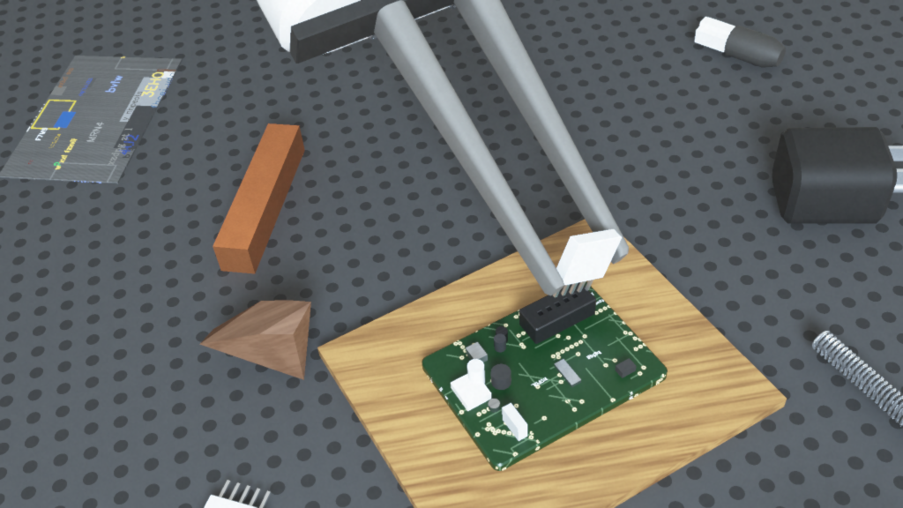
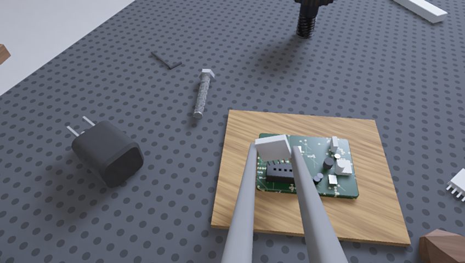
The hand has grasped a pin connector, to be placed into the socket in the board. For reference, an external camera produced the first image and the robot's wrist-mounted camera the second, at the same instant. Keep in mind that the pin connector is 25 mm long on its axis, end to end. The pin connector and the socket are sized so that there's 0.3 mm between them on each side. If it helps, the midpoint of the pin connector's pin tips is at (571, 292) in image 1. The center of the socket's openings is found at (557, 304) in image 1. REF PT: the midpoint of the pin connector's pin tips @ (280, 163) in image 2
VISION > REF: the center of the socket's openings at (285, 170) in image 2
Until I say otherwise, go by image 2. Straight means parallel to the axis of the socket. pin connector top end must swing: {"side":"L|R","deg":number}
{"side":"R","deg":20.9}
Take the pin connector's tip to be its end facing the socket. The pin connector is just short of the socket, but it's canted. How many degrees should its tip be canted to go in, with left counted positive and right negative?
+20.9°
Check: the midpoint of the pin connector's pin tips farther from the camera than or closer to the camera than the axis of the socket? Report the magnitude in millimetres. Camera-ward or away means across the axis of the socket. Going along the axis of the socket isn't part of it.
farther, 0.8 mm
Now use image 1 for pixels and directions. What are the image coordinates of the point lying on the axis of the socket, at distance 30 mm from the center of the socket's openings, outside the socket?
(559, 243)
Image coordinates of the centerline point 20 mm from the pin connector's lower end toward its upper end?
(591, 247)
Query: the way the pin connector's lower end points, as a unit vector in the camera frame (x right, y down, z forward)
[-0.26, 0.76, 0.59]
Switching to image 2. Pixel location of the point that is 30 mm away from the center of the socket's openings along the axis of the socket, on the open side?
(292, 141)
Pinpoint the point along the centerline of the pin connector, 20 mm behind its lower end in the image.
(271, 144)
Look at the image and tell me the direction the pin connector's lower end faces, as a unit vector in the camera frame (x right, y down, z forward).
[0.35, 0.65, 0.67]
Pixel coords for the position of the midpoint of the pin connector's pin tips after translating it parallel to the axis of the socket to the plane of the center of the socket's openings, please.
(279, 167)
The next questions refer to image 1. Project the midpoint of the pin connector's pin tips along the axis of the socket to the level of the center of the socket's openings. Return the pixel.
(570, 301)
